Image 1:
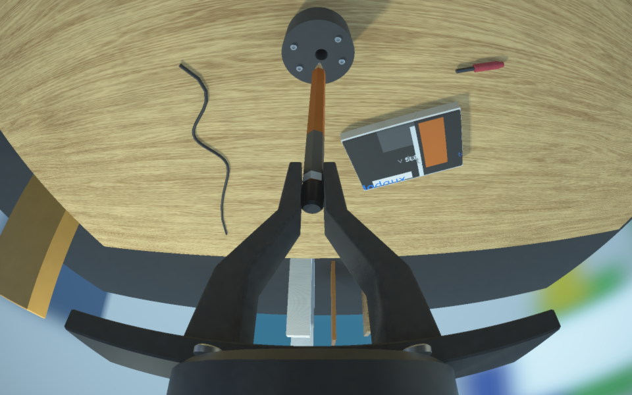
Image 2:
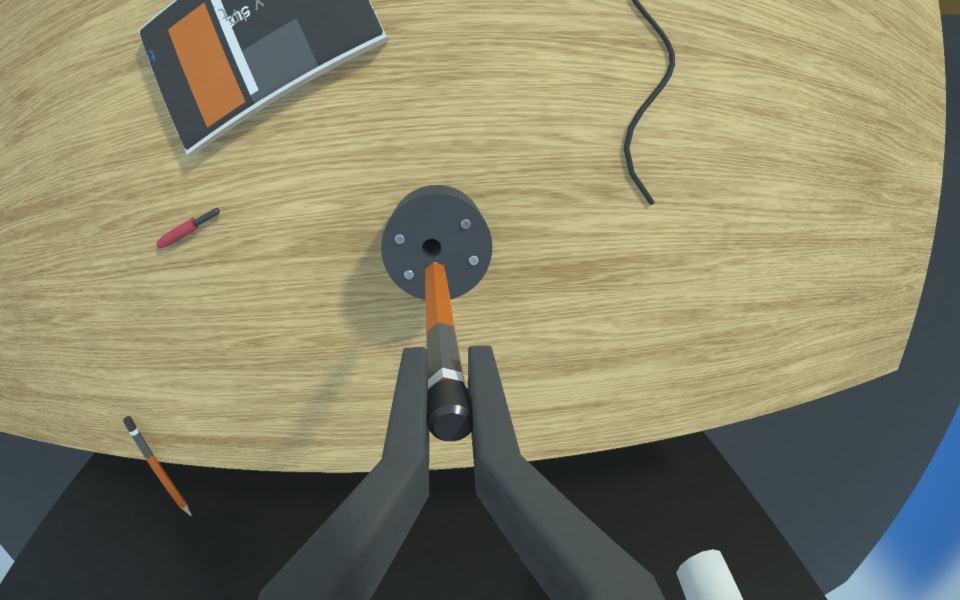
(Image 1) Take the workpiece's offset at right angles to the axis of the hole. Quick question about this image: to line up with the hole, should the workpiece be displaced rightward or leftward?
It should be displaced rightward.
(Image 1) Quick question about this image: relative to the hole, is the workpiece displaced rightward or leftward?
It's displaced leftward.
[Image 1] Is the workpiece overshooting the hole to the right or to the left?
left
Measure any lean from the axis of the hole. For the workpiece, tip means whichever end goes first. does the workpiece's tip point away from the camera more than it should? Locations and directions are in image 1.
no
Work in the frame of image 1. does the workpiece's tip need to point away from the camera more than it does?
yes
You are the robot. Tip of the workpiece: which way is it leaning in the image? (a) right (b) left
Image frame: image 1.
a
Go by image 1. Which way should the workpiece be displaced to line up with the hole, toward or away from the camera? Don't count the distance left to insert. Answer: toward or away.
away
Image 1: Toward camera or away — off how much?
1.7 mm toward the camera.
